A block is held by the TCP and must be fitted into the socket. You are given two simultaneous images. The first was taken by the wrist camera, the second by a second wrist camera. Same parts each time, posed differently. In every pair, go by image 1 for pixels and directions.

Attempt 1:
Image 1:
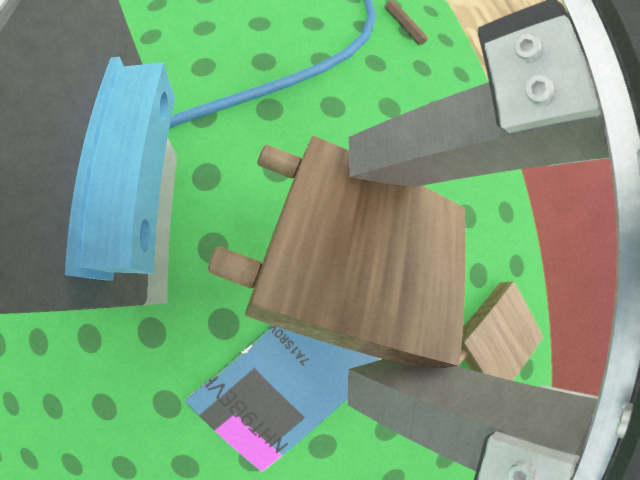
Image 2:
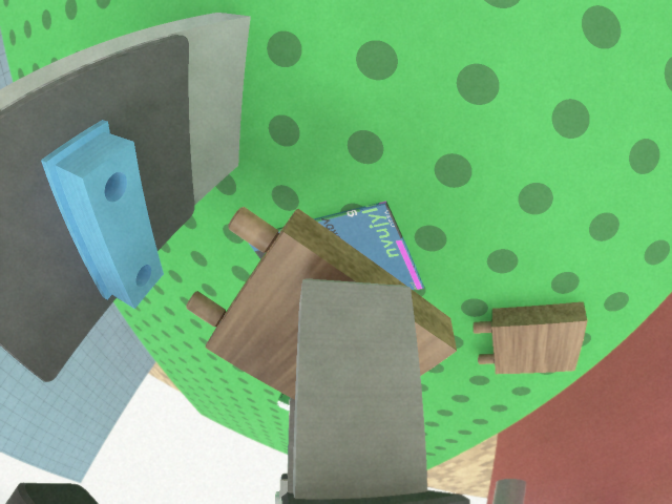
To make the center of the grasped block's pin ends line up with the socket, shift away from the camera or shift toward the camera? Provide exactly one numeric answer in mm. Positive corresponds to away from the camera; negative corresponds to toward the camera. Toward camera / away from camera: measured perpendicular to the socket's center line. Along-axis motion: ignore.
-5.4
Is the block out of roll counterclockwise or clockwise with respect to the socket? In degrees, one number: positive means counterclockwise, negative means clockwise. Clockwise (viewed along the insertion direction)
-17
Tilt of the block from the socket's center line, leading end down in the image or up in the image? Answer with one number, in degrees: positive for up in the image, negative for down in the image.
19
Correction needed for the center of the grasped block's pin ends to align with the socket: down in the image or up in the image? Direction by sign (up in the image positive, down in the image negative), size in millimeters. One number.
8.7
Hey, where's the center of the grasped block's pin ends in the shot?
(238, 200)
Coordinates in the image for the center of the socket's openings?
(153, 165)
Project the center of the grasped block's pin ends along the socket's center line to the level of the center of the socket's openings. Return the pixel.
(158, 200)

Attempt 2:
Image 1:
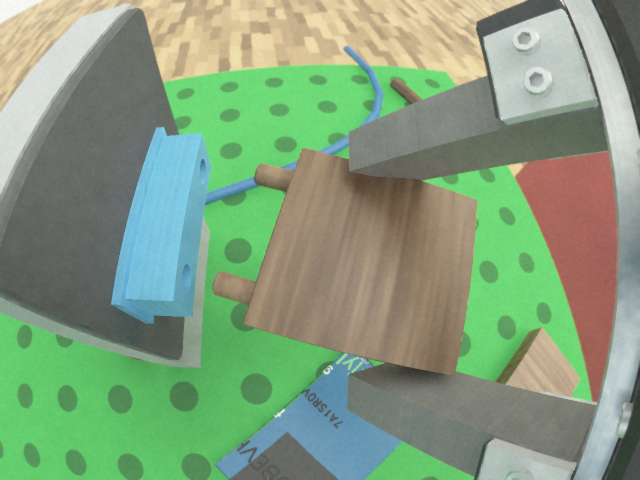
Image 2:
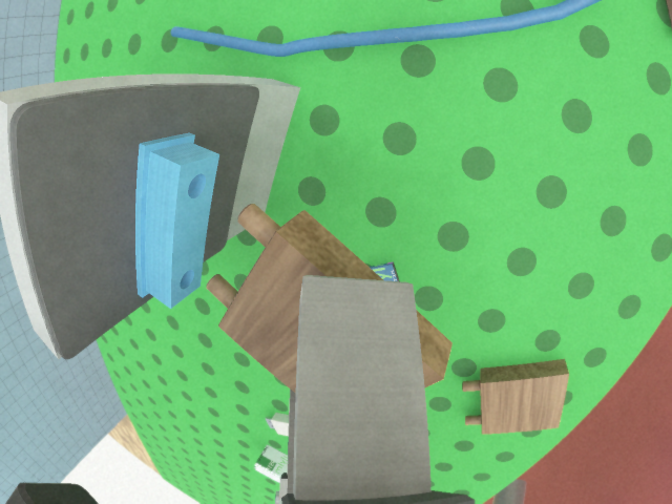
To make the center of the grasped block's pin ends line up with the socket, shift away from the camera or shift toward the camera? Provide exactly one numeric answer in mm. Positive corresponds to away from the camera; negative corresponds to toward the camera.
-2.5
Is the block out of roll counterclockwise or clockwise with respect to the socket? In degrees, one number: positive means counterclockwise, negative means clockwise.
7
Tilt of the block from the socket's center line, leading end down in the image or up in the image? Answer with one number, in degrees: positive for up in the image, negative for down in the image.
15
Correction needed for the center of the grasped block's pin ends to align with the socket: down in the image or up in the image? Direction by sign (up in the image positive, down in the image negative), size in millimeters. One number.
1.4
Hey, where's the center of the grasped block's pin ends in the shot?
(237, 224)
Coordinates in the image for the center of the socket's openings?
(194, 219)
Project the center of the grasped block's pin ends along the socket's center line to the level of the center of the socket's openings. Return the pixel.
(196, 224)

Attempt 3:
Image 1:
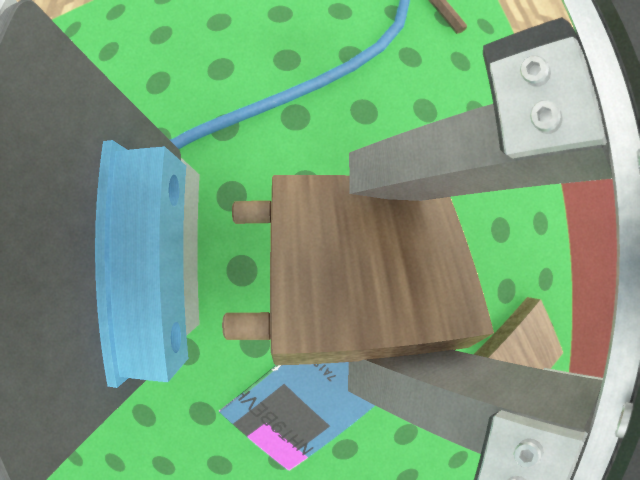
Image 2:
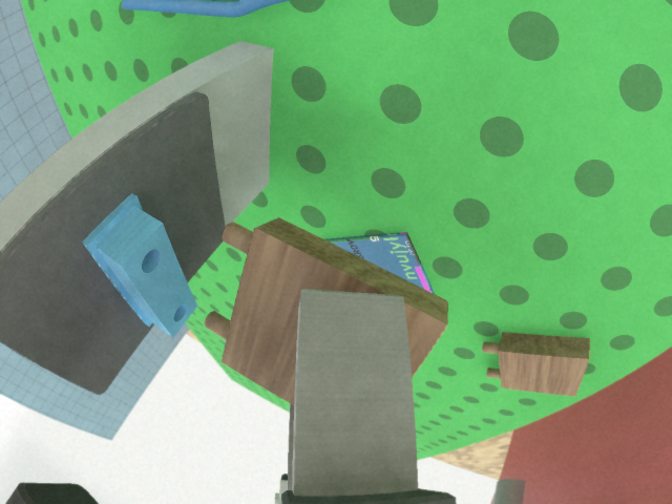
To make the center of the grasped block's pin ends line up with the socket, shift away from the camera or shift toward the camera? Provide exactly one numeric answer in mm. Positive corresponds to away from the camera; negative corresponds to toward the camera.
-12.6
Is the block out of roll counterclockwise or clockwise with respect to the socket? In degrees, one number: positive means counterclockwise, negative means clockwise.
-31
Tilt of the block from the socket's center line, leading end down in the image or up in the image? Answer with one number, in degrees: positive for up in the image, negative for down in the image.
-1
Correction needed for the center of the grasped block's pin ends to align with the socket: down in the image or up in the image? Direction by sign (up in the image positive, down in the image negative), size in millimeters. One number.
-0.3
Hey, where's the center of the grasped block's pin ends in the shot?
(228, 263)
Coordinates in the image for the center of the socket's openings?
(172, 264)
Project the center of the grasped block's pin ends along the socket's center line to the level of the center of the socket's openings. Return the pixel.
(188, 263)

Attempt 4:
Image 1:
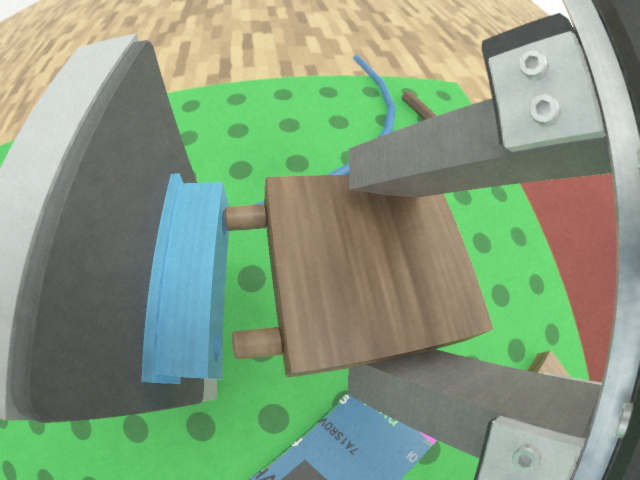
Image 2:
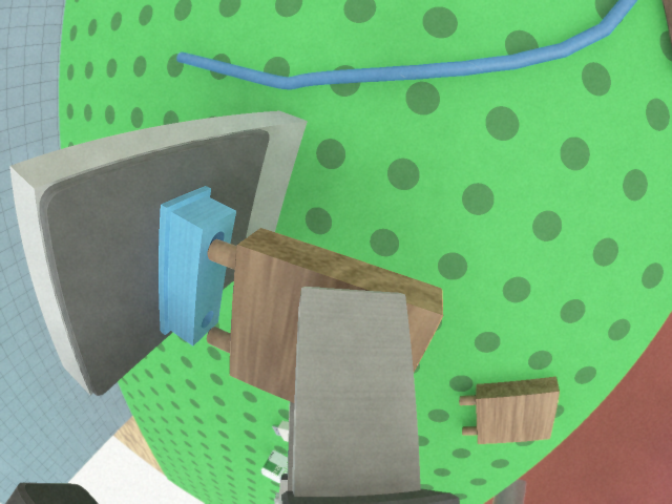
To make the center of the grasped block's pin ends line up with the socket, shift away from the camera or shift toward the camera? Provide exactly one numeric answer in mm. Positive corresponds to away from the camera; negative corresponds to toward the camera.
3.8
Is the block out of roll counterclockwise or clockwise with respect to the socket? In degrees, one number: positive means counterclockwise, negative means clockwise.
-3
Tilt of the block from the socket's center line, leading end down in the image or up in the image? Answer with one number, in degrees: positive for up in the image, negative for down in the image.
-5
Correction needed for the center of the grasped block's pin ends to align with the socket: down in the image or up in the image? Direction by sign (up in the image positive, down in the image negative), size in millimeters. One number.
-0.8
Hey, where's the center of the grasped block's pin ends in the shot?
(227, 277)
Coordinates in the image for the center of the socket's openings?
(219, 280)
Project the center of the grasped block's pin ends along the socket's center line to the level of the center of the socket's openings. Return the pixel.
(216, 277)

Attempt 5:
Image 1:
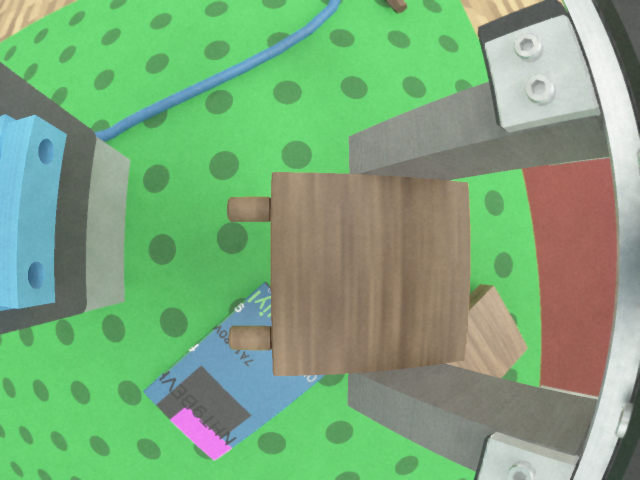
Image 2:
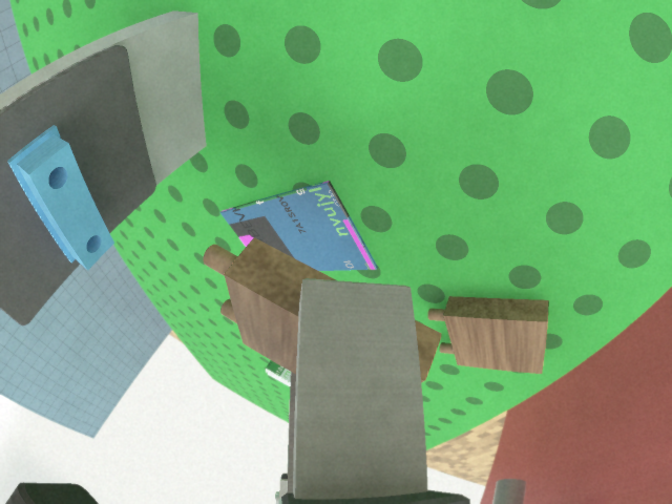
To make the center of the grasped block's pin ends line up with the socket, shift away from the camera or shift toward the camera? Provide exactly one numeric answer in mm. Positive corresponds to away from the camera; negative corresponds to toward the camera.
-13.0
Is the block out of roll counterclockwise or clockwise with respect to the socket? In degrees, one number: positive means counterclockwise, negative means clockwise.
2
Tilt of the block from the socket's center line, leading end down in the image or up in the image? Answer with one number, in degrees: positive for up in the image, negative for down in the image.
0
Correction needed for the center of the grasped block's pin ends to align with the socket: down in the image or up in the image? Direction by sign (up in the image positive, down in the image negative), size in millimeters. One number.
17.0
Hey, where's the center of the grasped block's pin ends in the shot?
(228, 274)
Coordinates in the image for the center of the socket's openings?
(38, 211)
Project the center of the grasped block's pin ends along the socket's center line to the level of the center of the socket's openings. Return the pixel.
(65, 271)

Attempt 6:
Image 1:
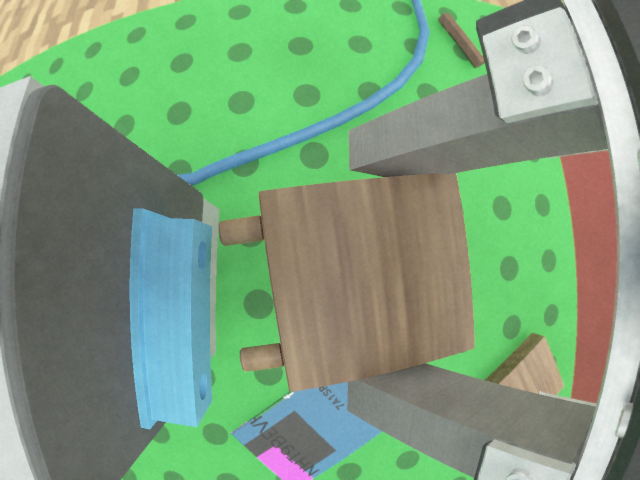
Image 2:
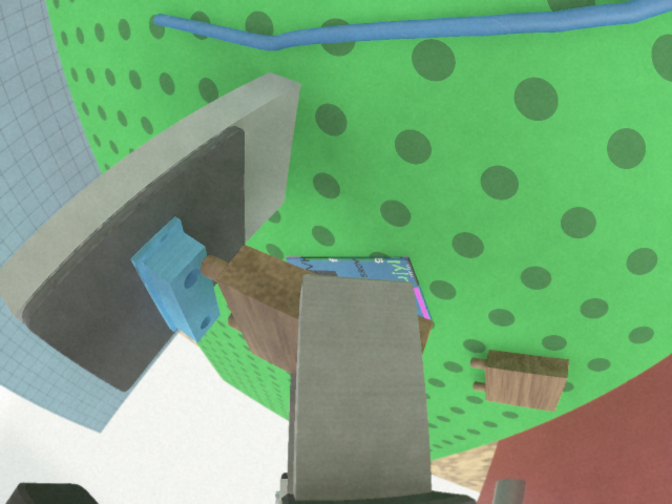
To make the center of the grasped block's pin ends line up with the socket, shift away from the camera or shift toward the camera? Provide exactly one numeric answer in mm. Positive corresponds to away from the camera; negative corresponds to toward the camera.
-3.8
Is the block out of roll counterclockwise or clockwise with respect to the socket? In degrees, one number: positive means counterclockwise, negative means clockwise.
2
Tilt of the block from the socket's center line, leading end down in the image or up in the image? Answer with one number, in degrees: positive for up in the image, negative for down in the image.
-11
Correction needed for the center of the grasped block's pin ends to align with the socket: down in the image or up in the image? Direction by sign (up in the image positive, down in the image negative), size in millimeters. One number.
-6.9
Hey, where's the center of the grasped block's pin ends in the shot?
(230, 298)
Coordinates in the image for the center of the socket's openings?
(201, 323)
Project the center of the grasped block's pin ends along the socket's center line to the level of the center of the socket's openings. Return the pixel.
(206, 297)
